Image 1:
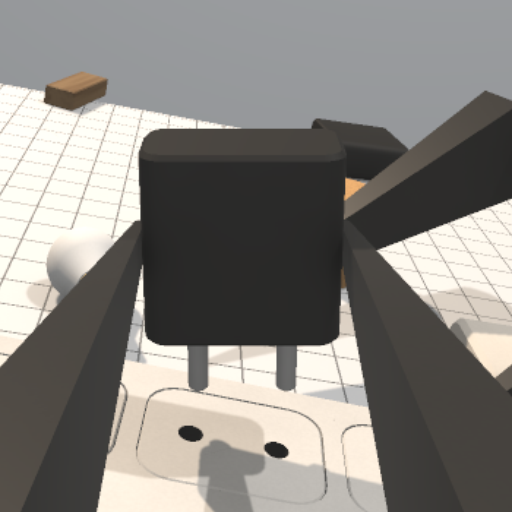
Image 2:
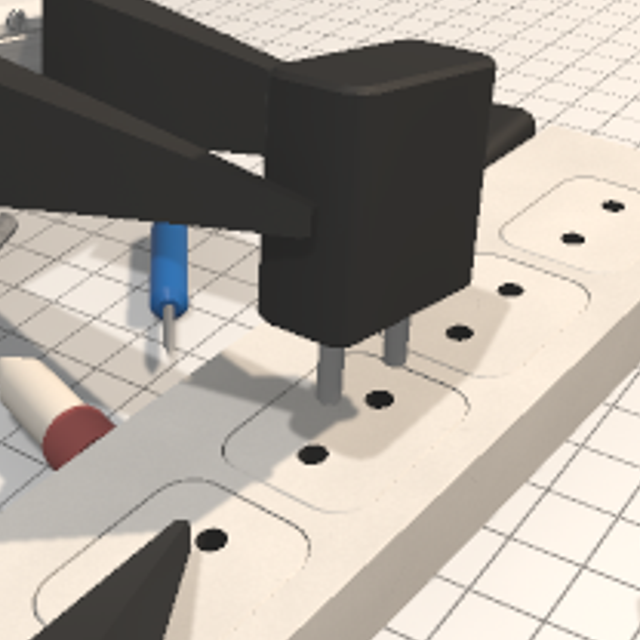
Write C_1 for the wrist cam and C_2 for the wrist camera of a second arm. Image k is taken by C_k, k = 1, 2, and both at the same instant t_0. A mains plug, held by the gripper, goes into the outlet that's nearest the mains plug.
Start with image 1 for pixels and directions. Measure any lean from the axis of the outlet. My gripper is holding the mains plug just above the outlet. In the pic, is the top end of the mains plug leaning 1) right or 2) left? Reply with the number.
2
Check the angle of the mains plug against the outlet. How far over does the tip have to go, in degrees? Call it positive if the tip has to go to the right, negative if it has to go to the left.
-11.6°
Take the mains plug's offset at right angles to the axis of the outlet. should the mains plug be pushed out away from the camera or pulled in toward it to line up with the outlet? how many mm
pulled in toward the camera, 3.8 mm
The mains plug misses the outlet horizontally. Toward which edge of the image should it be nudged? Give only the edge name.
right
